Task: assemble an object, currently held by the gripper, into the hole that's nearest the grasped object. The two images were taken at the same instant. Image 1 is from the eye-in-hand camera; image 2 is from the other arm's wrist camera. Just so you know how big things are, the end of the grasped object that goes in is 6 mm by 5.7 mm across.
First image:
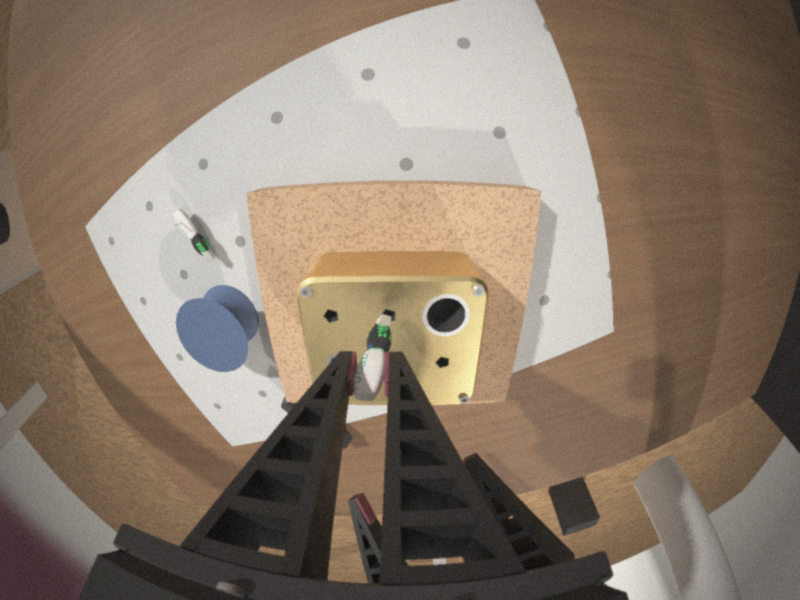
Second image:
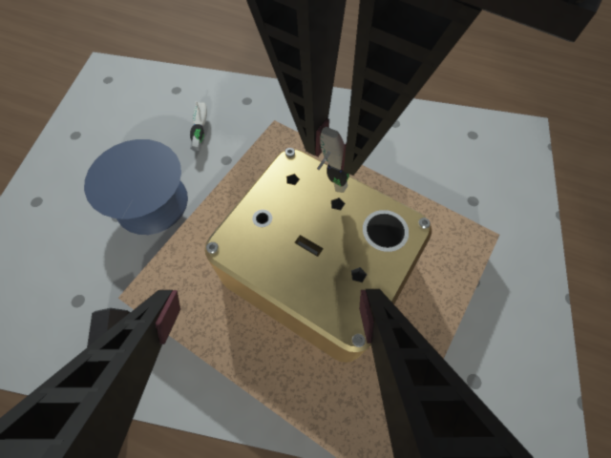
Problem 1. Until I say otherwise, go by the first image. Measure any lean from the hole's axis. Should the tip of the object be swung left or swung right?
It should be swung left.
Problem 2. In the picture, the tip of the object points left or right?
right
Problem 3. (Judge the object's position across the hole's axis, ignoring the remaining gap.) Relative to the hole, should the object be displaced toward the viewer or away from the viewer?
Away from the viewer
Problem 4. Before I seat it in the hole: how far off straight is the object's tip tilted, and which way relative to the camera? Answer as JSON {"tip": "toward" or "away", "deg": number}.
{"tip": "toward", "deg": 9.2}
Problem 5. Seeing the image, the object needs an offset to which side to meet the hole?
The right
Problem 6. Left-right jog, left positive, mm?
-1.3 mm
